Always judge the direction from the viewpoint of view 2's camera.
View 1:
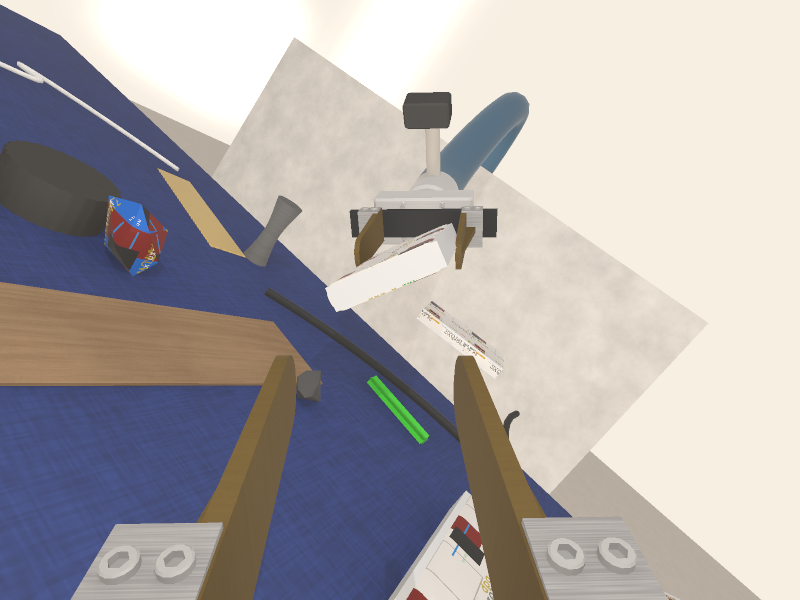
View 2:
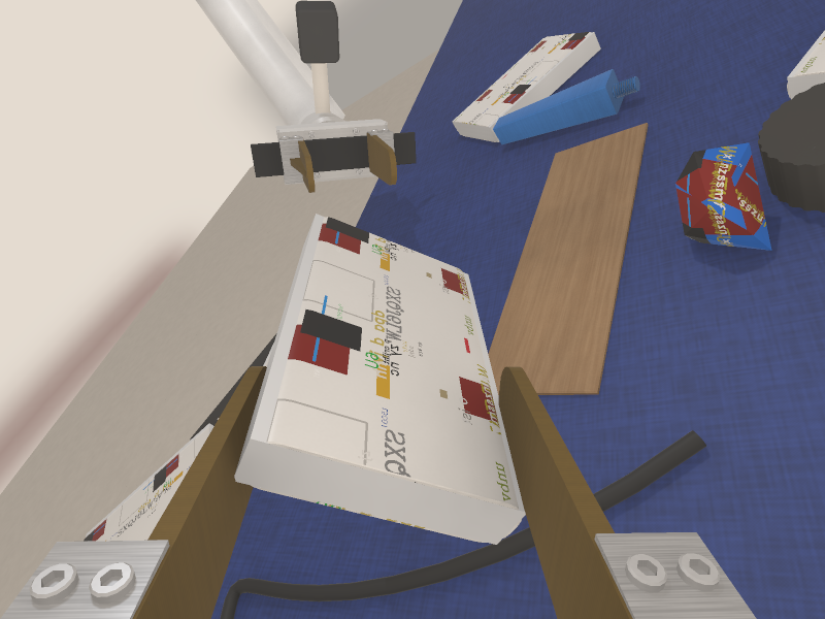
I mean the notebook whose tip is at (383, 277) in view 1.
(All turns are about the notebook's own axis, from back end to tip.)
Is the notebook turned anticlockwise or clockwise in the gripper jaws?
clockwise
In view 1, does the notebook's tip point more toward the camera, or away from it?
toward
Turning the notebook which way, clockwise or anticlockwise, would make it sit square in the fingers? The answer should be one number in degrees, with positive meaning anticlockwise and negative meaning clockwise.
+23
